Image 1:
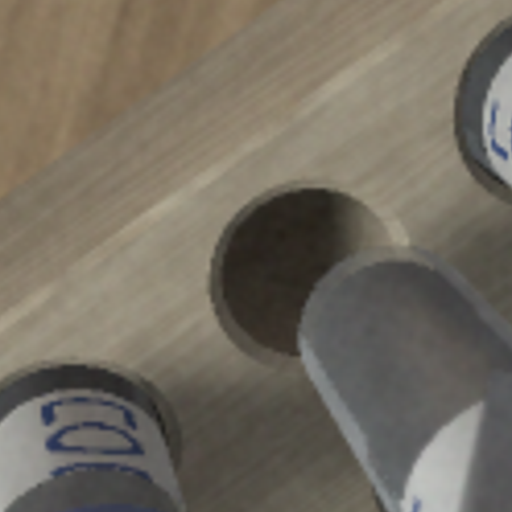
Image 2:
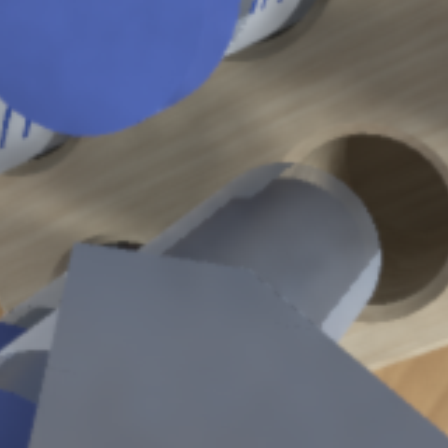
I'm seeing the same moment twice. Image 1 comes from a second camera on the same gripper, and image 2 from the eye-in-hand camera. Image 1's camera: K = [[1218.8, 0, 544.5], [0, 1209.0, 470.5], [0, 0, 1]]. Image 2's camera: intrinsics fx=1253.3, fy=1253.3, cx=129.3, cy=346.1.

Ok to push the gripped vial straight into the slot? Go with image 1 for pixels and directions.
Not yet. Shift the gripped vial 5.3 mm to the left and 1.1 mm toward the top of the picture. Then slide it straight in.
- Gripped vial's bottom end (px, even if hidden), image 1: (387, 328)
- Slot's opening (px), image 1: (314, 279)
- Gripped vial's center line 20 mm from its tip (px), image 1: (435, 391)
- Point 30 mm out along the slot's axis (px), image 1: (373, 363)
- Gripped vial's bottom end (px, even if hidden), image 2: (291, 250)
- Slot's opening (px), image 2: (362, 225)
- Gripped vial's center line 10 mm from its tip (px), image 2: (268, 273)
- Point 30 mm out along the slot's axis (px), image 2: (304, 291)
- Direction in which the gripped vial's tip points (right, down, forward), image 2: [0.40, -0.35, 0.85]
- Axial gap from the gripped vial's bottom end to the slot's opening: 18.2 mm
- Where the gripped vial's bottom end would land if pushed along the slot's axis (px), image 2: (327, 213)
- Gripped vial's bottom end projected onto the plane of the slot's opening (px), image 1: (351, 281)

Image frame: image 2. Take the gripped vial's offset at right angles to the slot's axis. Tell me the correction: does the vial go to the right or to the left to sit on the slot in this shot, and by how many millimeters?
To the right, 5.3 millimeters

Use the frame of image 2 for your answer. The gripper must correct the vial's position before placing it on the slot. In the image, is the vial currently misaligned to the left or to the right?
To the left
